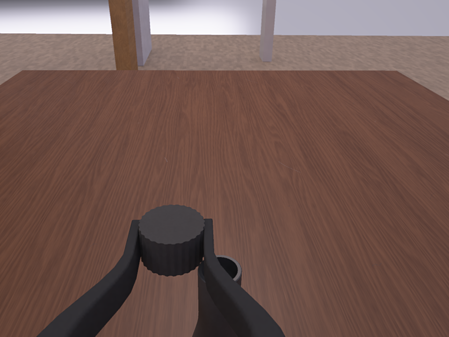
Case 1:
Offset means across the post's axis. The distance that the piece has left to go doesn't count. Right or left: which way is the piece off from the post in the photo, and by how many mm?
Left, 15.1 mm

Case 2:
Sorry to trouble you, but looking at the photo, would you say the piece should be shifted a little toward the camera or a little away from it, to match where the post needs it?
toward
